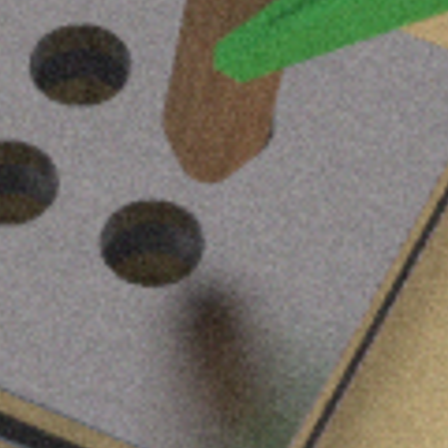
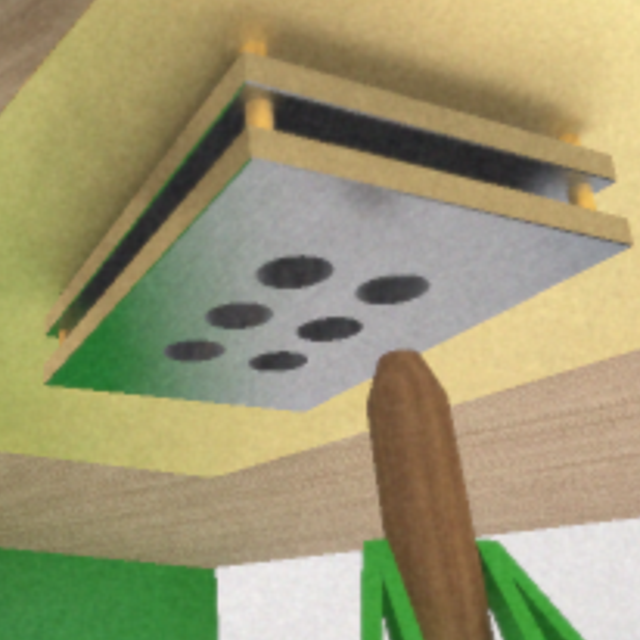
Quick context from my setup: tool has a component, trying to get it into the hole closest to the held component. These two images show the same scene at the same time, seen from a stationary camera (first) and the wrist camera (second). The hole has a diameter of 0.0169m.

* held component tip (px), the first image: (207, 160)
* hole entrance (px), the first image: (151, 242)
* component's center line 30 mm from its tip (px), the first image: (232, 47)
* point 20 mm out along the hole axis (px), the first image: (151, 172)
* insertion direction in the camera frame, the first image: [-0.03, 0.56, 0.83]
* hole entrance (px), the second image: (392, 290)
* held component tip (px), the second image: (399, 358)
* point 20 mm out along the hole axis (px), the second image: (403, 372)
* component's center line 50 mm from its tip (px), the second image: (439, 603)
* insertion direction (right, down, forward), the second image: [-0.03, -0.93, 0.37]
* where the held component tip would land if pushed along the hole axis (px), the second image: (388, 274)
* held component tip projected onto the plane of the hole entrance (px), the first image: (206, 229)
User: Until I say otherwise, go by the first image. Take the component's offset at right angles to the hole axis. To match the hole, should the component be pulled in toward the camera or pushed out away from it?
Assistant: Pulled in
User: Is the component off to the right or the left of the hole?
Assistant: It's off to the right.
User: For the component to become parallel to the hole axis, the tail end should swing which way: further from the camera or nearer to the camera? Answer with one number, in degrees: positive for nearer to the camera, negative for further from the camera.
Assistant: 0
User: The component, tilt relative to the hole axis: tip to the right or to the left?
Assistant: left
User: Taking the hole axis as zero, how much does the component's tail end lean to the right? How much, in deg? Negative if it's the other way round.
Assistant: 7
